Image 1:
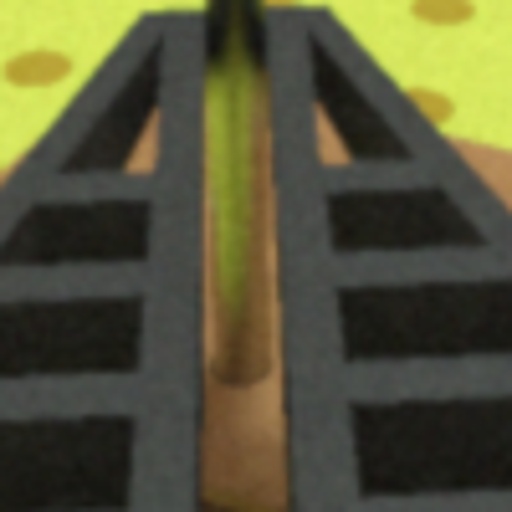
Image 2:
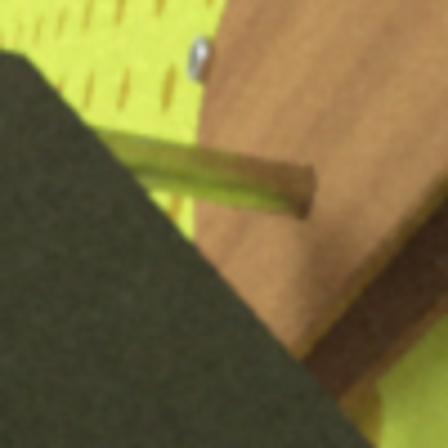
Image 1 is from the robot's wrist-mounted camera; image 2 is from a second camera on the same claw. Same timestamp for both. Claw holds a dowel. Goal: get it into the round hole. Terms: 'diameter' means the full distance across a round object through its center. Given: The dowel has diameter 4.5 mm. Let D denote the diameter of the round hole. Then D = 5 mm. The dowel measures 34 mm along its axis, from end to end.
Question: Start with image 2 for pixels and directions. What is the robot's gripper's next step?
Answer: It's lined up and straight, so slide it straight in.
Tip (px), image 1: (242,363)
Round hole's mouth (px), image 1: (241,364)
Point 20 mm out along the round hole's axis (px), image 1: (237,145)
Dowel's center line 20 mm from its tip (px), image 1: (237,143)
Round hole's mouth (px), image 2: (304,193)
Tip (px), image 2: (303,192)
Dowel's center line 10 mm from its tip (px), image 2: (191,171)
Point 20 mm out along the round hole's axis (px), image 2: (79,150)
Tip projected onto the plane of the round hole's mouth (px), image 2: (305,193)
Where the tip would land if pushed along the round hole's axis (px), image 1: (242,365)
